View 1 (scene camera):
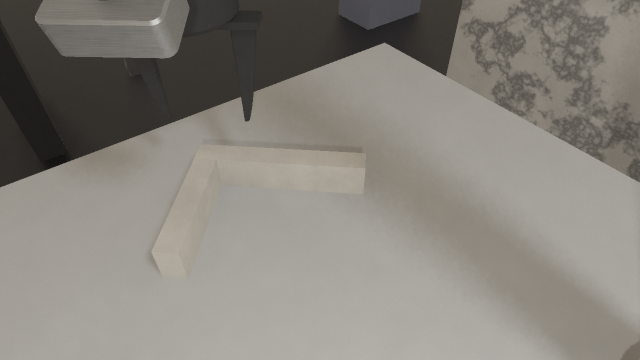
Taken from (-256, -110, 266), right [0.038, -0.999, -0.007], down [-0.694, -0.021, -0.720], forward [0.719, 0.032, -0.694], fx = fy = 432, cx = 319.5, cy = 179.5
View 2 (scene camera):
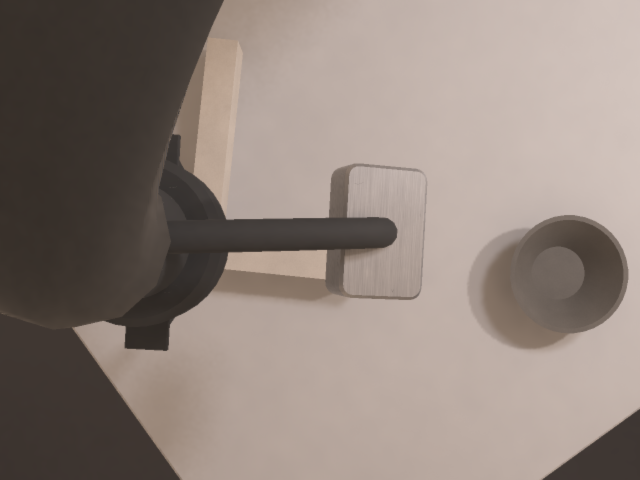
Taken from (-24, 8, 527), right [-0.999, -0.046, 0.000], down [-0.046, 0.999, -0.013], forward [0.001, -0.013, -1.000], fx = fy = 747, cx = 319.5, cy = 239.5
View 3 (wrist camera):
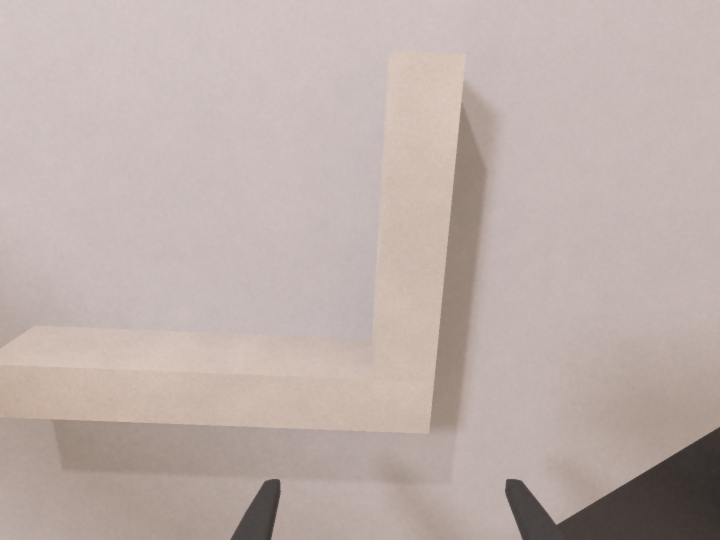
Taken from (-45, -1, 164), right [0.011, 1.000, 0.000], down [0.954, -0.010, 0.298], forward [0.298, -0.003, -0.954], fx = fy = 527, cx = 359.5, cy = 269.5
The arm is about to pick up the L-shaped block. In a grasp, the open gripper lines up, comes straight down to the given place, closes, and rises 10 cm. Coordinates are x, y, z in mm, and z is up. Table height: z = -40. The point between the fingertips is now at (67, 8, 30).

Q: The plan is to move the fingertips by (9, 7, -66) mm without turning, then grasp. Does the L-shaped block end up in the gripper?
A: No.

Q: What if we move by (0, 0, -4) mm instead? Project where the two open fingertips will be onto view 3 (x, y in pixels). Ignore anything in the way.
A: (282, 477) and (502, 477)
